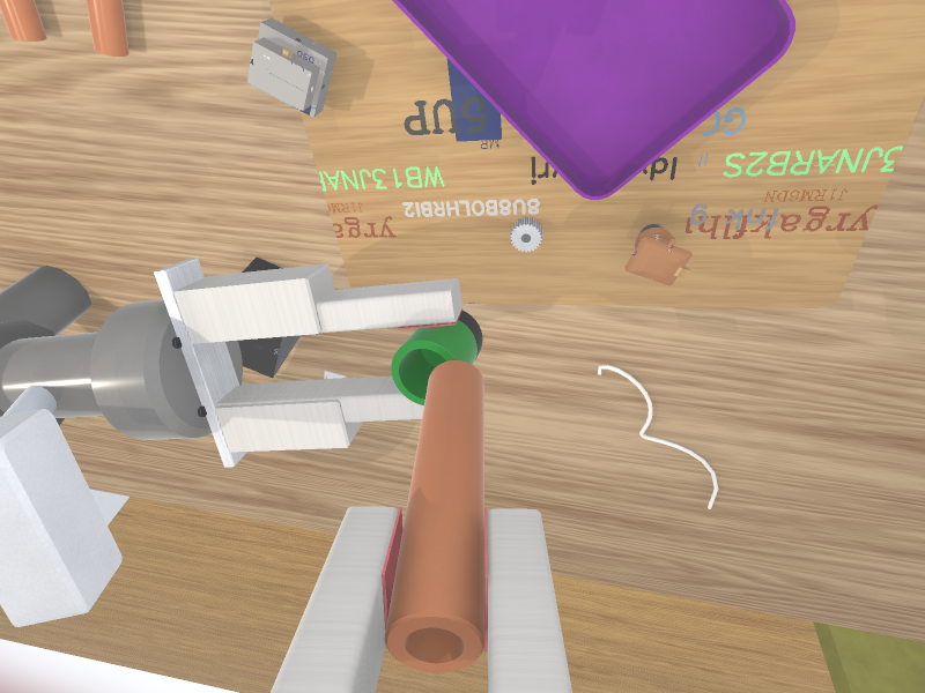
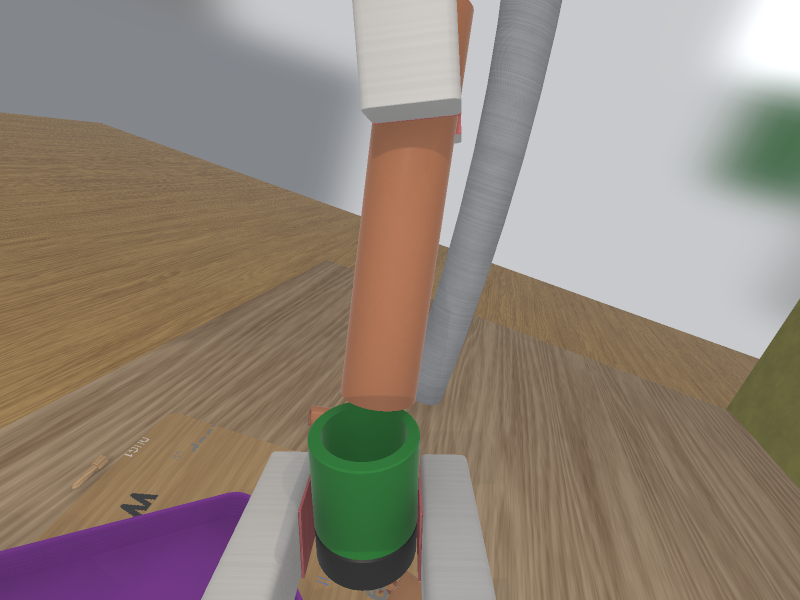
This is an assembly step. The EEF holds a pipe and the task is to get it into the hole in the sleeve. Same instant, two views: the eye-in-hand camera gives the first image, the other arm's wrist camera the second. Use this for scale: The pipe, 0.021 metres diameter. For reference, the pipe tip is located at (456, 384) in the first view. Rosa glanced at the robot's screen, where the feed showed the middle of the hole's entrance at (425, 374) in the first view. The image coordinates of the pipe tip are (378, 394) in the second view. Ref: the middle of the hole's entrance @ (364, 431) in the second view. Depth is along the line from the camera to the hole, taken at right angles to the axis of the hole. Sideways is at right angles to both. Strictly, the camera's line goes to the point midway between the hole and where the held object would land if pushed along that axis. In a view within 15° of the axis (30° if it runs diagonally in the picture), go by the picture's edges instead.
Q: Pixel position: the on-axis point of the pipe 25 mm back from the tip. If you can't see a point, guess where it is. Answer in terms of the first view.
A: (452, 425)
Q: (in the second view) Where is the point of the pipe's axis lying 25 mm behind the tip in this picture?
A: (389, 307)
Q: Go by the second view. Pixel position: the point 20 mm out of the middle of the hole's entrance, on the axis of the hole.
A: (362, 362)
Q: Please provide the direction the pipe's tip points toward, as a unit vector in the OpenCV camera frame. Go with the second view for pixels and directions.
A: [-0.13, 0.97, 0.18]
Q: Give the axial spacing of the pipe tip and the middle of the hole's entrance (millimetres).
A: 2.8 mm
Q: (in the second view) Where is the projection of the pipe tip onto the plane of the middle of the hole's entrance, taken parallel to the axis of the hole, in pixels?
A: (378, 402)
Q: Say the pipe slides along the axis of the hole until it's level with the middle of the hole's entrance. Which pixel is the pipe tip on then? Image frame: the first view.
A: (458, 381)
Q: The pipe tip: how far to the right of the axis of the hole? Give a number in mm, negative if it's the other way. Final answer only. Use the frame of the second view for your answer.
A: +3.9
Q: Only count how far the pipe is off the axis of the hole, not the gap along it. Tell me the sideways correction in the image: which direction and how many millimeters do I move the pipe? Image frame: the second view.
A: Left, 3.9 mm
